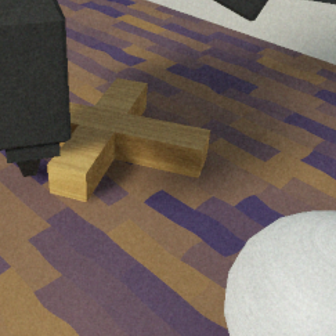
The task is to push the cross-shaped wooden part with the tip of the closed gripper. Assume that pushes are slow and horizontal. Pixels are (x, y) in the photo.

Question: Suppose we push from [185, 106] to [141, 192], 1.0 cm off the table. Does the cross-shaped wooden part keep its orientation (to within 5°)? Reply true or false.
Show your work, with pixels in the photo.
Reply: In the photo, it goes mostly down.
The center of mass is at [103, 132].
The push's line passes right of the center of mass.
Pushing down, right of the center of mass, turns it clockwise.
Answer: false
